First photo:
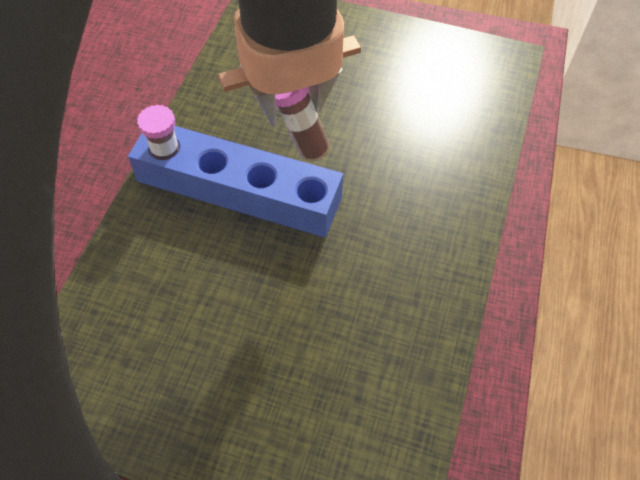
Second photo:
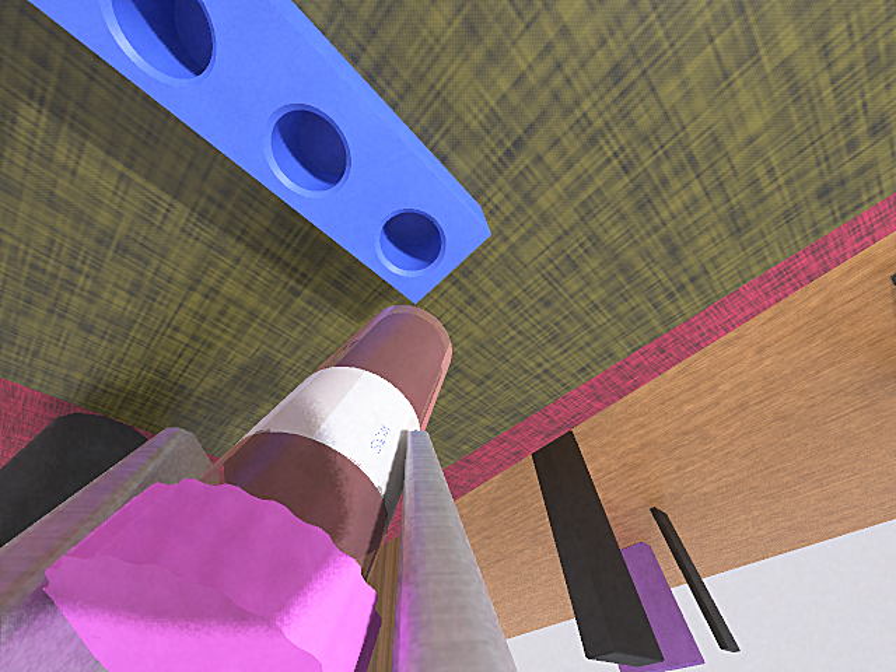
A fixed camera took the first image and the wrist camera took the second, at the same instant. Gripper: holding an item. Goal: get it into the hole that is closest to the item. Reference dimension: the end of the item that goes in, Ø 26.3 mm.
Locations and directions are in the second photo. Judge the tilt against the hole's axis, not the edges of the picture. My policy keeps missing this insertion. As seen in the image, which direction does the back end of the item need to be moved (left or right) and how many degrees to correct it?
Right, 15 degrees
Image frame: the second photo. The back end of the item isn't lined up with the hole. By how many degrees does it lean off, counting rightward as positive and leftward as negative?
-15°
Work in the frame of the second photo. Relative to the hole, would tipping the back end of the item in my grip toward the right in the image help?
Yes
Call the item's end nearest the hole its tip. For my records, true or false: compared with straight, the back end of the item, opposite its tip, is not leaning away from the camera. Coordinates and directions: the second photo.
True
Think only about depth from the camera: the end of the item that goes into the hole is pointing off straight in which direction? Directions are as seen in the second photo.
Away from the camera
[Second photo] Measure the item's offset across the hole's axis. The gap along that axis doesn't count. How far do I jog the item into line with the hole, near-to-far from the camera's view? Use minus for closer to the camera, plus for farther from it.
-5 mm
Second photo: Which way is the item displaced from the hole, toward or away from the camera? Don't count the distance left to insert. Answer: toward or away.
away
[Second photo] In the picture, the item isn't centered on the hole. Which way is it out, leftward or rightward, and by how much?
Rightward, 3 mm
